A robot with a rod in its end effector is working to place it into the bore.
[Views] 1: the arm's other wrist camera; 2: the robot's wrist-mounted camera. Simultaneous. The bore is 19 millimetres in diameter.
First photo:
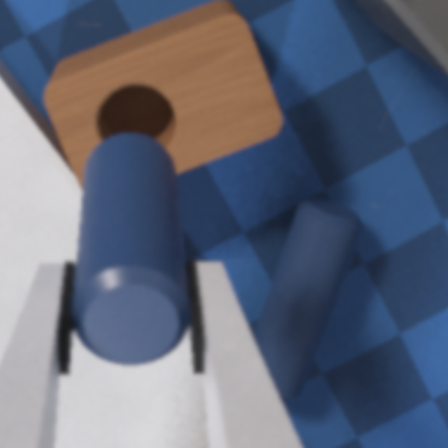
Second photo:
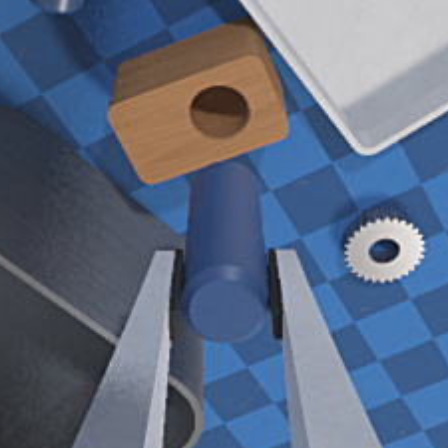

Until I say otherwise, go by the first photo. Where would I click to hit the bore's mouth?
(137, 123)

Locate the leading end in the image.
(130, 171)

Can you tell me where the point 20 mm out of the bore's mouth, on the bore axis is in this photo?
(136, 144)

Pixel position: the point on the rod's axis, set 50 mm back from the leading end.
(131, 302)

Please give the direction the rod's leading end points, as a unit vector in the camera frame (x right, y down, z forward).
[-0.01, -0.32, 0.95]

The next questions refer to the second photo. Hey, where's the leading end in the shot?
(224, 189)

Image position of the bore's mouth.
(218, 112)

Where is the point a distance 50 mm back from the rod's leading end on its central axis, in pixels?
(225, 292)

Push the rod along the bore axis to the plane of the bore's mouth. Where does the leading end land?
(221, 112)

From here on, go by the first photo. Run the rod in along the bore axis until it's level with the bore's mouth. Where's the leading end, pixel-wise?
(132, 123)

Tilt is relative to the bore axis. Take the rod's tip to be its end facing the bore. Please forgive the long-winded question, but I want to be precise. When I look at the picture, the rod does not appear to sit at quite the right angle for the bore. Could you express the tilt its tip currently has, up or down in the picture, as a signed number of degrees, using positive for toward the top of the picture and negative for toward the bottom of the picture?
+9°

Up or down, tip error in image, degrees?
Up 9°

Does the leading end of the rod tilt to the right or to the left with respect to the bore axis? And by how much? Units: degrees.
Left, 1°

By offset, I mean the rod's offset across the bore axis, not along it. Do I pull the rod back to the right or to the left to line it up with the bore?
right

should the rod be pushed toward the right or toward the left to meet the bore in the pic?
toward the right

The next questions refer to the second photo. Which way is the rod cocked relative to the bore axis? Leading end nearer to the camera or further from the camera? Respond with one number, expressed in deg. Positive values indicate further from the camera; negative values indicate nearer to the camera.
9

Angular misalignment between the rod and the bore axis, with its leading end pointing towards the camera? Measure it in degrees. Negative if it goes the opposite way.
-9
